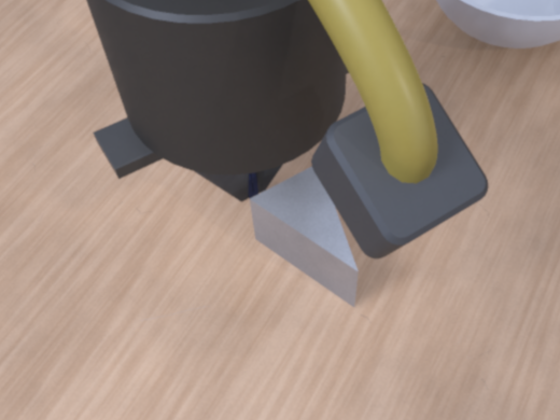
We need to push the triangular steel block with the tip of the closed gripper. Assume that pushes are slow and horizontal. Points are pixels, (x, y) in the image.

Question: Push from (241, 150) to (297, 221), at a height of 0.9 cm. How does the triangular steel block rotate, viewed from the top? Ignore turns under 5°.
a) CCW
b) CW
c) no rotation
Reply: c
